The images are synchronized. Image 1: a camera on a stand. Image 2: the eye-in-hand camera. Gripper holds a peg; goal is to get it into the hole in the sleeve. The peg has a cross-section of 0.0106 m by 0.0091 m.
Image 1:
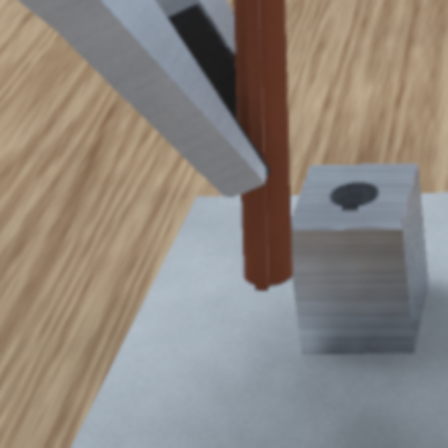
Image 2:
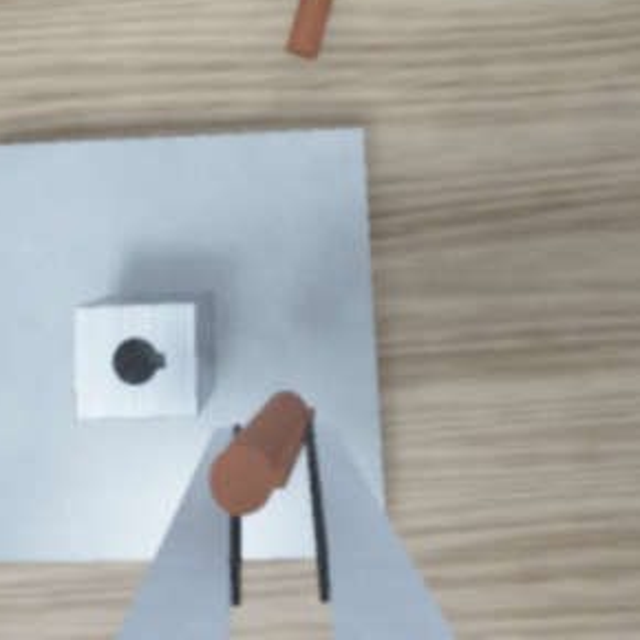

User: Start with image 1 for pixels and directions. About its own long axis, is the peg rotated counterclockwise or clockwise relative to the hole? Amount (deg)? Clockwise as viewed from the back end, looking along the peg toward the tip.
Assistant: 0.0°
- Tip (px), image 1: [268, 274]
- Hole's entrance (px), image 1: [354, 194]
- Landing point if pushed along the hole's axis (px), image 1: [269, 280]
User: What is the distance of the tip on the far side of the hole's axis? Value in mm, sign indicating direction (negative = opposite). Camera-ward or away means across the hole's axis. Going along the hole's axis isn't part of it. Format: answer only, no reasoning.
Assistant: -27.8
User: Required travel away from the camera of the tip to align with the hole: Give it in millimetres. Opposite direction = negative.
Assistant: +27.8
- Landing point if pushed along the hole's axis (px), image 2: [286, 412]
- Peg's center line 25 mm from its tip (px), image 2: [270, 436]
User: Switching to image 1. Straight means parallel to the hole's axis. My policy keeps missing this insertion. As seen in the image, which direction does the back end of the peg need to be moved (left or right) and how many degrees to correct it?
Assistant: Left, 4.9 degrees
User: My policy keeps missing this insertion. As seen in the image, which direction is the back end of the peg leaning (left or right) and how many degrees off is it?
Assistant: Right, 4.9 degrees
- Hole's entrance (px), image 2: [135, 361]
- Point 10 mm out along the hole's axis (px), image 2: [123, 370]
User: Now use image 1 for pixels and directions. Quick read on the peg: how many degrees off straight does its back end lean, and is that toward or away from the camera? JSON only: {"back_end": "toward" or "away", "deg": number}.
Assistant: {"back_end": "away", "deg": 2.1}
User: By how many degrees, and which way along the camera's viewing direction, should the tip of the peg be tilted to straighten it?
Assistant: 2.1° away from the camera
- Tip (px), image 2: [286, 413]
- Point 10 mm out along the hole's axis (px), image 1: [349, 150]
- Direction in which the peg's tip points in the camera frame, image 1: [-0.01, 0.95, 0.31]
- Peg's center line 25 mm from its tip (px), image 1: [264, 151]
